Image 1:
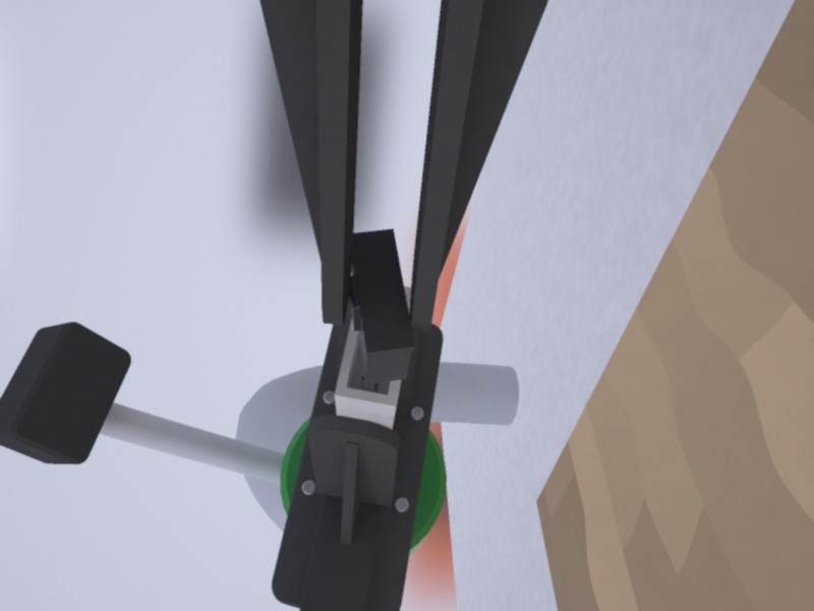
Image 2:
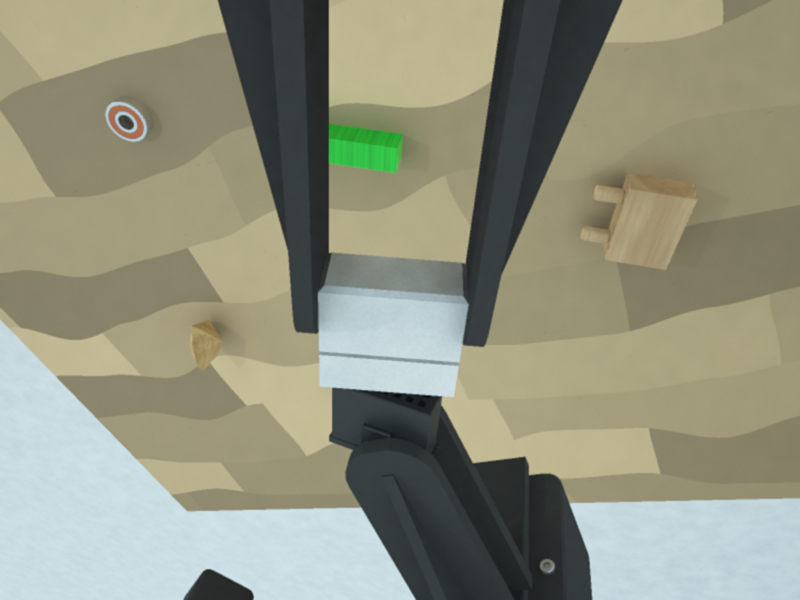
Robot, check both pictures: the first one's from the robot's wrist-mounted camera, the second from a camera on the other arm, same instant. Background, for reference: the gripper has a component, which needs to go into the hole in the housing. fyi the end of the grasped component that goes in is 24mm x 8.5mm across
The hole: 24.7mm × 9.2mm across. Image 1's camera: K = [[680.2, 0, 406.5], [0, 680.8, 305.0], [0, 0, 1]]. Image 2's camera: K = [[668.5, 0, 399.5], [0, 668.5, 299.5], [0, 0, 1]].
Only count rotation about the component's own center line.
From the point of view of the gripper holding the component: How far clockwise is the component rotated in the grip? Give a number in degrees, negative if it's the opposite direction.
-13

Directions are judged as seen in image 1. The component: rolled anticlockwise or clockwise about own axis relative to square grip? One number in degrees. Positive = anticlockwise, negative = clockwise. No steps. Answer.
13
